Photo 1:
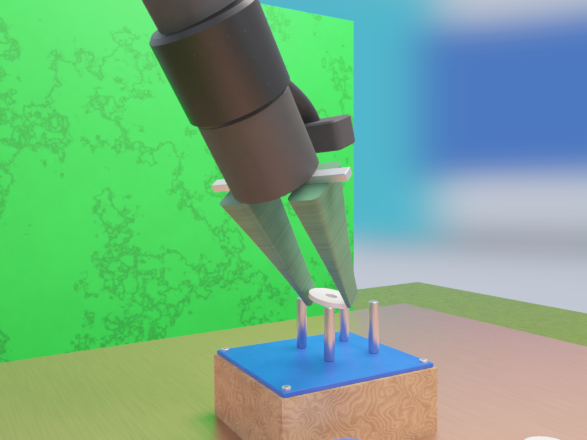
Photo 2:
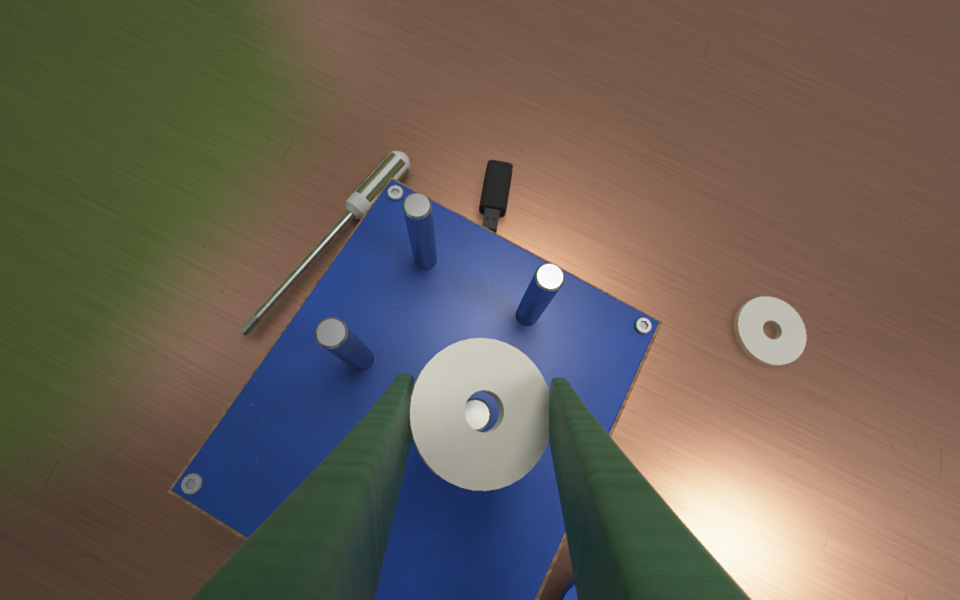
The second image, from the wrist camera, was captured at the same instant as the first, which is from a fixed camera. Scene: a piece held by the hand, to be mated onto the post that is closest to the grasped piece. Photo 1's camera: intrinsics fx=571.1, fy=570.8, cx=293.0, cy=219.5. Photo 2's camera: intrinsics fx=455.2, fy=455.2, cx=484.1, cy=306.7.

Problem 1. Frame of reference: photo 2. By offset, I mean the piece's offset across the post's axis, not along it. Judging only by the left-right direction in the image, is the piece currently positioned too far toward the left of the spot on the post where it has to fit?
No
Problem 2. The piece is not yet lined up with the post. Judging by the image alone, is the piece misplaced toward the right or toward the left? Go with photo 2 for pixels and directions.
Toward the right
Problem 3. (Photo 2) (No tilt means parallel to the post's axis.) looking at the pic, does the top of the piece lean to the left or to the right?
right
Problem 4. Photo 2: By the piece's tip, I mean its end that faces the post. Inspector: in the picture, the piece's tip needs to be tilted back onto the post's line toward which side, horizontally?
Right
